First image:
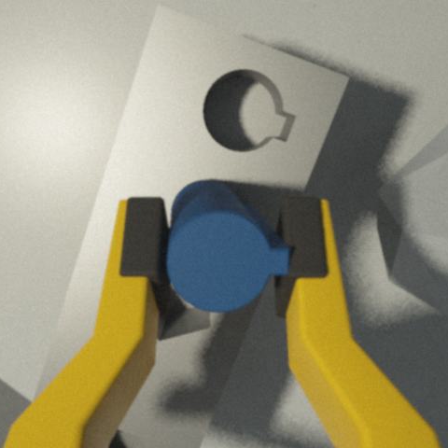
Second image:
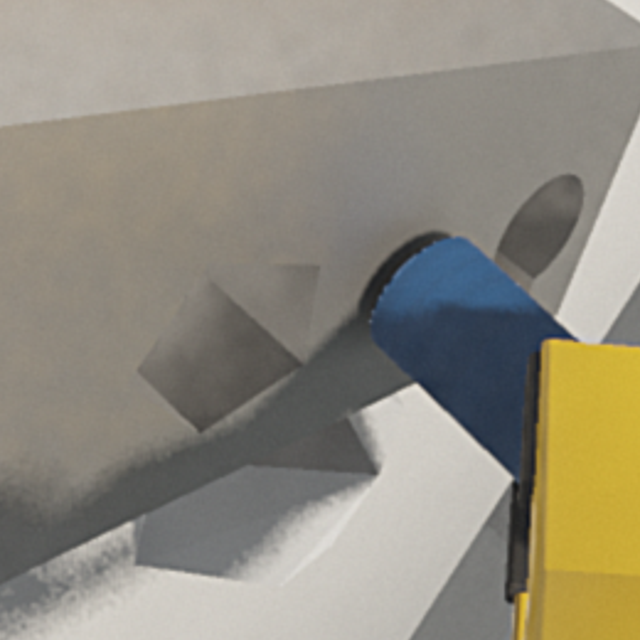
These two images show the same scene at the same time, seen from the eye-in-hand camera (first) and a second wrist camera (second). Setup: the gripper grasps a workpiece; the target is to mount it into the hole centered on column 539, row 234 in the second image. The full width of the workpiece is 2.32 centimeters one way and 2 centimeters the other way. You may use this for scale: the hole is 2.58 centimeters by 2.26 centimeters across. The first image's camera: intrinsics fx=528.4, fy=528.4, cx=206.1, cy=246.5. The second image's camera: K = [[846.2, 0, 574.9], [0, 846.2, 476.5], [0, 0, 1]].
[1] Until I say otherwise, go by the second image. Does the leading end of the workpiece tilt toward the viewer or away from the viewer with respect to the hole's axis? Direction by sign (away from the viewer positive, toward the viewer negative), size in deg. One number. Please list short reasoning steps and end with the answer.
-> Leading end at (422, 292)
20 mm back along its center line: (520, 385)
If it were straight, that would be at (523, 376)
The difference has a component of 3.3 px away from the viewer
At about 2.62 px/mm, that's 3.3 / 2.62 = 1.3 mm
Its rear end leans asin(1.3 / 20) = 4° that way, so its leading end points toward the viewer
Answer: -4

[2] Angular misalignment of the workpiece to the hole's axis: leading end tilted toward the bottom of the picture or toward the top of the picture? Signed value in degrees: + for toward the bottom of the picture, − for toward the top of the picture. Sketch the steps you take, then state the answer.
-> Leading end at (422, 292)
20 mm back along its center line: (520, 385)
If it were straight, that would be at (523, 376)
The difference has a component of 8.9 px toward the bottom of the picture
At about 7.23 px/mm, that's 8.9 / 7.23 = 1.2 mm
Its rear end leans asin(1.2 / 20) = 3° that way, so its leading end points toward the top of the picture
Answer: -3

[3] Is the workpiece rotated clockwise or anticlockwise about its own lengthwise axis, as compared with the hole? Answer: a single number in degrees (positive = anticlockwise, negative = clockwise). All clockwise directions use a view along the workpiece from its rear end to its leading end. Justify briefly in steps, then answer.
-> Across its leading end, its midline runs from (371, 327) to (470, 259)
Matched to the hole, that would run from (373, 311) to (466, 274)
So it's rolled about 20° anticlockwise
Answer: 20

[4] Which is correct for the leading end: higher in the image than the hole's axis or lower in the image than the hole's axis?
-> Lower

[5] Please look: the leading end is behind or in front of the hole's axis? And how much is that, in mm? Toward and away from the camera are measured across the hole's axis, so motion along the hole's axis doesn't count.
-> In front, 24.5 mm

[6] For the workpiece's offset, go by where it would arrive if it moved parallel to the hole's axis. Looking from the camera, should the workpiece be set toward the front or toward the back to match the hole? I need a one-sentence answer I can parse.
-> It should be set toward the back.
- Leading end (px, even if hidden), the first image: (205, 214)
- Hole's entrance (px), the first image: (242, 111)
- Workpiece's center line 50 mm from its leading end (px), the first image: (218, 258)
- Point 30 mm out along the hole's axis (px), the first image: (247, 106)
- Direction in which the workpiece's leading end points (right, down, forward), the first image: [-0.05, -0.23, 0.97]
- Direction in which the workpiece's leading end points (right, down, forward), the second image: [-0.71, -0.68, 0.17]
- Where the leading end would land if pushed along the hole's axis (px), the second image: (409, 281)
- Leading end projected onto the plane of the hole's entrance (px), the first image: (205, 212)
